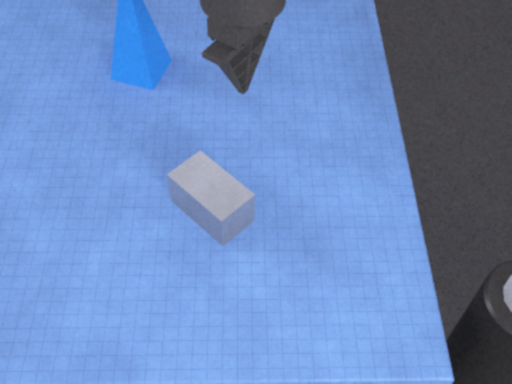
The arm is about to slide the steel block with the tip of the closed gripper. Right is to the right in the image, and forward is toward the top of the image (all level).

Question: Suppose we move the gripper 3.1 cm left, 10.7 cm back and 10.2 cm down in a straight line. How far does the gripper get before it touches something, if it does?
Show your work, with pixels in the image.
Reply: Path of the gripper's tip: [243, 91] to [209, 247]
Height above the table: 14.2 cm to 4.1 cm
Nothing is in the way.
Answer: All the way
